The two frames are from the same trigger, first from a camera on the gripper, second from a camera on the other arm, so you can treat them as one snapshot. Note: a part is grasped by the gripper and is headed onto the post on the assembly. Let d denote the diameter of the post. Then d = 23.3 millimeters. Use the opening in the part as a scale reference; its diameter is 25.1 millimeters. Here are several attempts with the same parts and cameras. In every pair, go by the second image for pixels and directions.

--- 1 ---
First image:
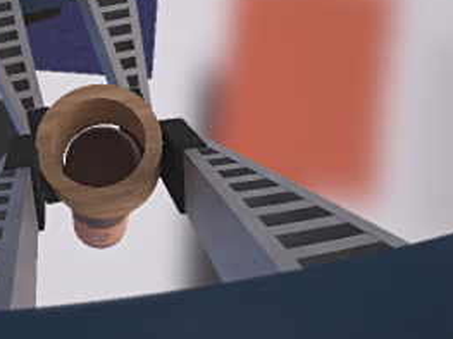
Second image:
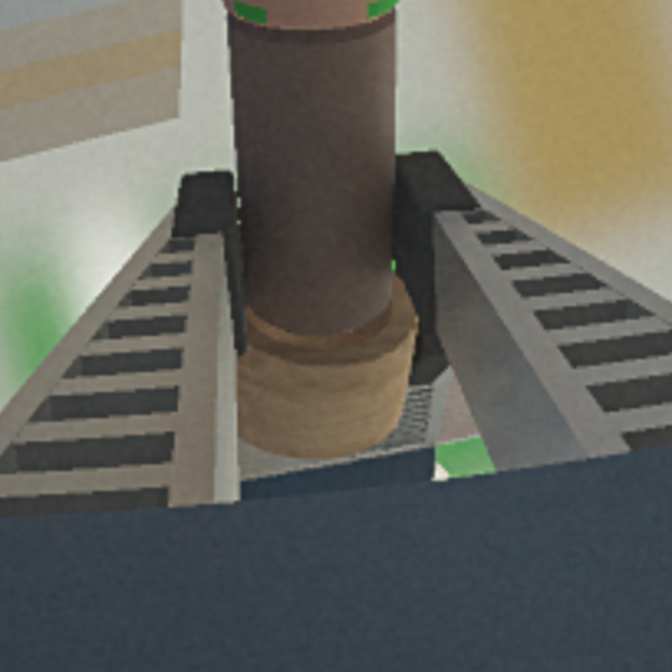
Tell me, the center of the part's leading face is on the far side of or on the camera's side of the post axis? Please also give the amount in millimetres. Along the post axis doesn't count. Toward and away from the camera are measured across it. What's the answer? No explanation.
2 mm to the far side
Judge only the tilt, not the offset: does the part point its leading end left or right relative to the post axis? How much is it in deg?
6° right
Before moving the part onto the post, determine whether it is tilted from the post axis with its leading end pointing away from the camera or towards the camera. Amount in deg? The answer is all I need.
1° away
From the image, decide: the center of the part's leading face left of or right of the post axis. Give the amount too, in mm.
0 mm
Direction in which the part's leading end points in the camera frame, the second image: [0.08, -0.87, -0.49]
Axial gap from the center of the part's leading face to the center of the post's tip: 2 mm

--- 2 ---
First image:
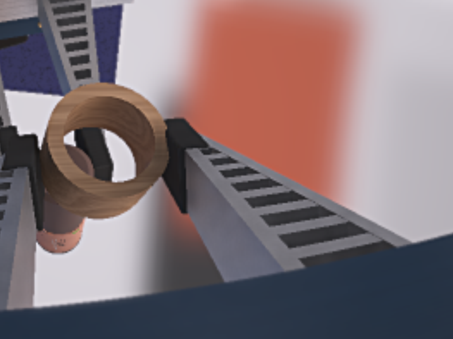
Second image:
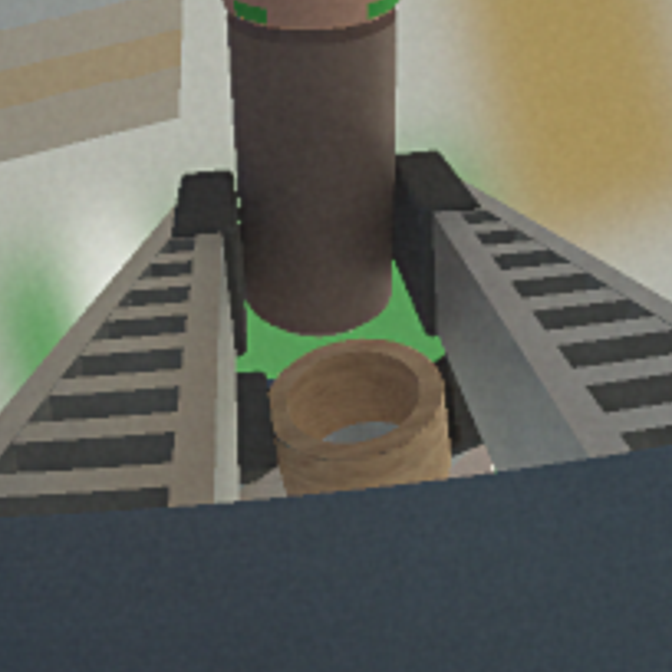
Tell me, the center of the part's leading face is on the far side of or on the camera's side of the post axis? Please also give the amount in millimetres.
11 mm to the far side
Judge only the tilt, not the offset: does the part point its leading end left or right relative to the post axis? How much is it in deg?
8° left
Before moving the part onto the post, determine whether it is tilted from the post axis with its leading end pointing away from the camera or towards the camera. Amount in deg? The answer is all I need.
1° towards
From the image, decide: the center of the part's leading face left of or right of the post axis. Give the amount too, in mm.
6 mm right
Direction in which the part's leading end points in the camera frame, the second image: [-0.16, -0.84, -0.51]
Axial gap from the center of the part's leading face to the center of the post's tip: 31 mm

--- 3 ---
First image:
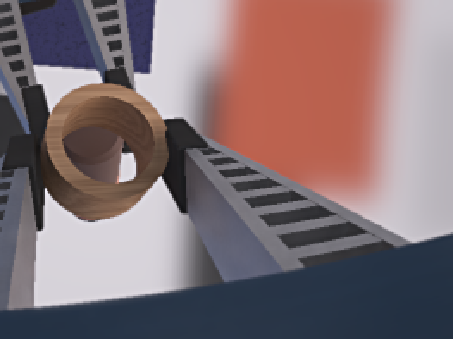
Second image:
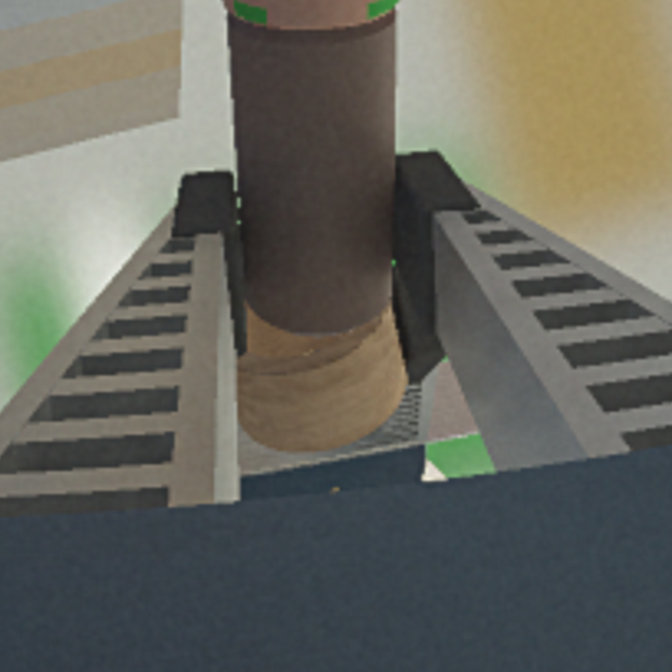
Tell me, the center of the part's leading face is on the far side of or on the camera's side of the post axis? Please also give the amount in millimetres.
17 mm to the far side
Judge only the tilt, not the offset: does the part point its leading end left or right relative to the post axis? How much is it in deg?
11° left
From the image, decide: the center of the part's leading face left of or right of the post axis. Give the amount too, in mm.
4 mm left
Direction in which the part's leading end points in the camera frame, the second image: [-0.22, -0.84, -0.50]
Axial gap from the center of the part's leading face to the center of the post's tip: 15 mm

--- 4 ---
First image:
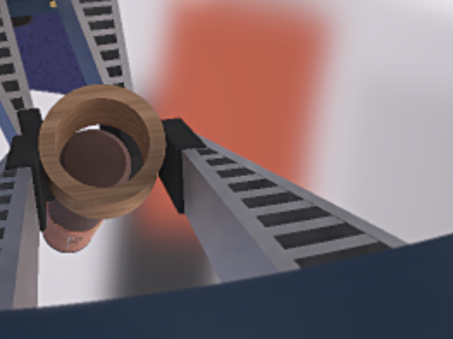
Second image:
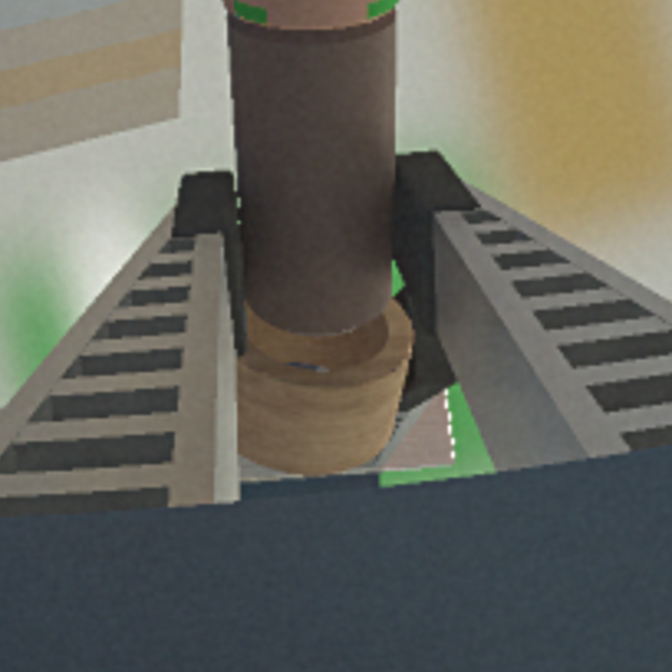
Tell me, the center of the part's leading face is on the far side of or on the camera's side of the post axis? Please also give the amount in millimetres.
4 mm to the far side
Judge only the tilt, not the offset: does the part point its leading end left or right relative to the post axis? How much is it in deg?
8° right
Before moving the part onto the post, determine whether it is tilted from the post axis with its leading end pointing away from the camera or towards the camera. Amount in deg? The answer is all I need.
0°
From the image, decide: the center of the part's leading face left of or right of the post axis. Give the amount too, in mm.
1 mm left
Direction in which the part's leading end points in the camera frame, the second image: [0.13, -0.86, -0.50]
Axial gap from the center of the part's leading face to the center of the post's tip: 7 mm

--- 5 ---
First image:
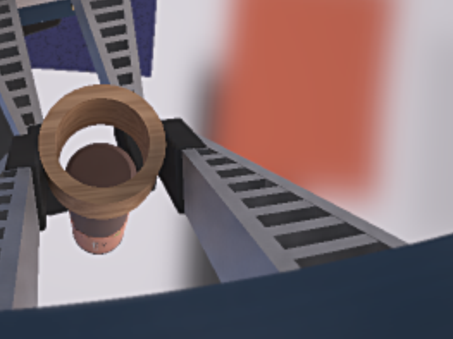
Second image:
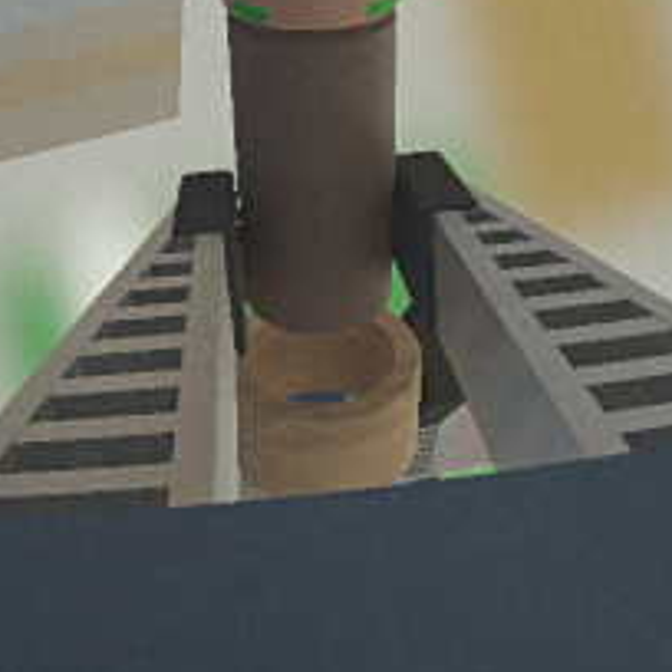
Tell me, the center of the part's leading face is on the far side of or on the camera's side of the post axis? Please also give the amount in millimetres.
0 mm
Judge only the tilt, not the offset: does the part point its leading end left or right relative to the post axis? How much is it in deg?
0°
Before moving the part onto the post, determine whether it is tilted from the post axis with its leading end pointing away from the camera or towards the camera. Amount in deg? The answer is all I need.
0°
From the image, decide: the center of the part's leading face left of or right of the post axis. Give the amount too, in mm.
0 mm
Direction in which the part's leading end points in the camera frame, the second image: [-0.02, -0.86, -0.51]
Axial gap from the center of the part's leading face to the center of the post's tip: 11 mm

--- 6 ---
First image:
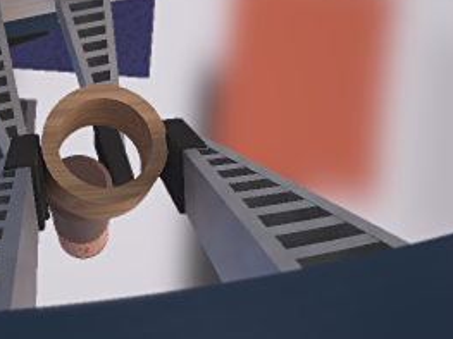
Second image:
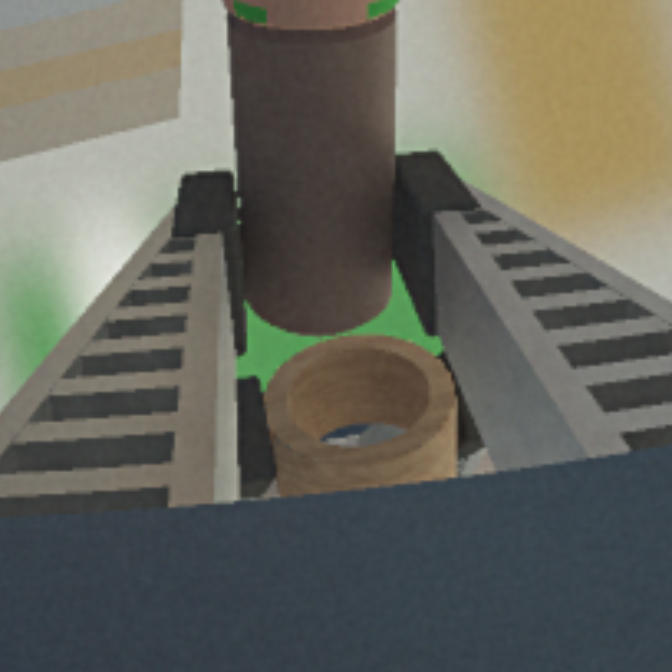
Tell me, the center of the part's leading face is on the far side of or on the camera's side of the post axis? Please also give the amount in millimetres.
2 mm to the far side
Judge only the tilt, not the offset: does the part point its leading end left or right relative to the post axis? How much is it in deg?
4° left
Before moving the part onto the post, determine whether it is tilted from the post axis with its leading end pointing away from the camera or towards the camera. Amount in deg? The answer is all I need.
1° towards
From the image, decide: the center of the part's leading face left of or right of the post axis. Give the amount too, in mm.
6 mm right
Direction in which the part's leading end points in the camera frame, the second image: [-0.10, -0.84, -0.53]
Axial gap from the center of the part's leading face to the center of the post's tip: 22 mm
